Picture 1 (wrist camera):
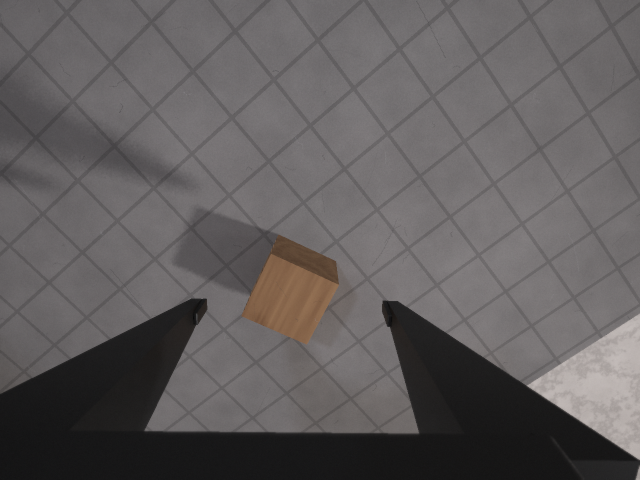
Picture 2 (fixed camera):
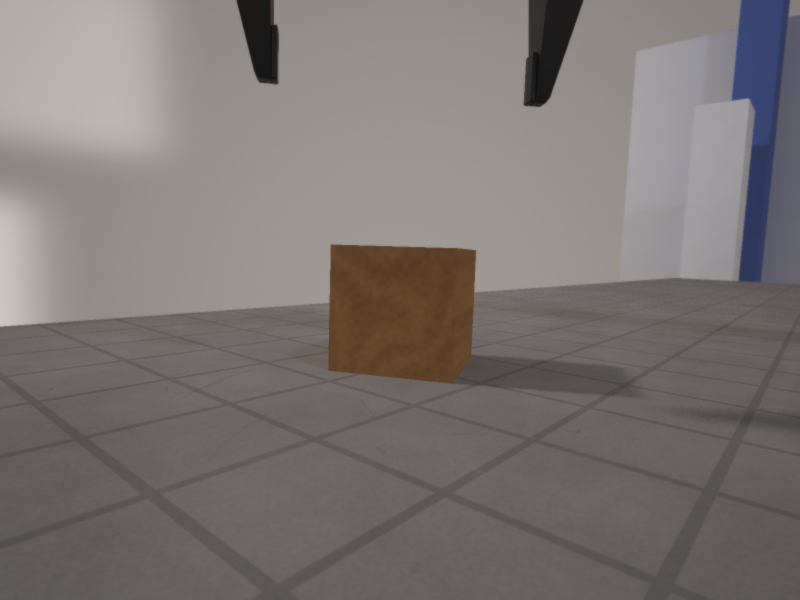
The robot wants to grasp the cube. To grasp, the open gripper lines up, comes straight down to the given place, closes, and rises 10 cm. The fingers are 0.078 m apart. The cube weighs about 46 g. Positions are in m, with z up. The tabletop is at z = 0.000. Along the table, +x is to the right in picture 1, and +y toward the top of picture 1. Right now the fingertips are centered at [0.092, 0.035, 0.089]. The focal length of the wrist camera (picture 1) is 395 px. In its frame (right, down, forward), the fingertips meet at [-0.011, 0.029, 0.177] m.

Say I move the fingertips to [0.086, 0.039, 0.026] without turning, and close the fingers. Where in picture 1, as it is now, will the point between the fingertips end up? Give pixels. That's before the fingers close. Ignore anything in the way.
[290, 253]

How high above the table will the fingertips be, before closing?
0.026 m

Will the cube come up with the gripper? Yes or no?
No
